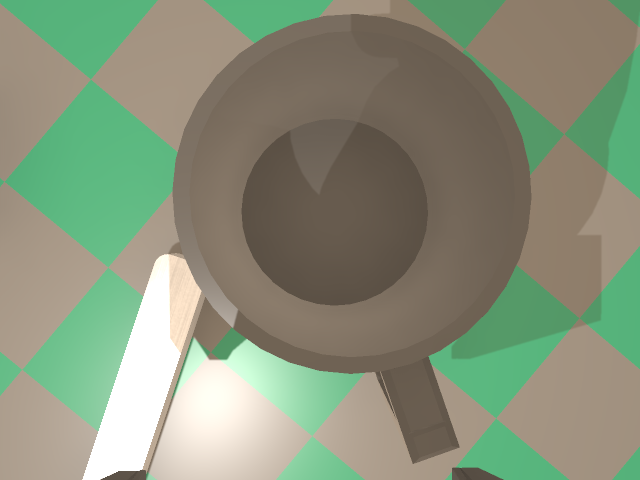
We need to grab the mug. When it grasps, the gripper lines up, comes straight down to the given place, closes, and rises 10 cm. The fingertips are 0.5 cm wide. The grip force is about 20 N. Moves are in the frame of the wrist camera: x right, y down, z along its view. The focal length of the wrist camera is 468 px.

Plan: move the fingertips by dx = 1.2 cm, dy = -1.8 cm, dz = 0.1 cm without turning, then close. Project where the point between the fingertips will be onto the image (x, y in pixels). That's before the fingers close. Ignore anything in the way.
(344, 405)

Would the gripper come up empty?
No

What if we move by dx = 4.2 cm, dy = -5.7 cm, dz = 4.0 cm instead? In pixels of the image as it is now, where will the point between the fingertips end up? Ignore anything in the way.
(426, 253)

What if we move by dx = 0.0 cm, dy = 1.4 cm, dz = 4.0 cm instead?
(305, 459)
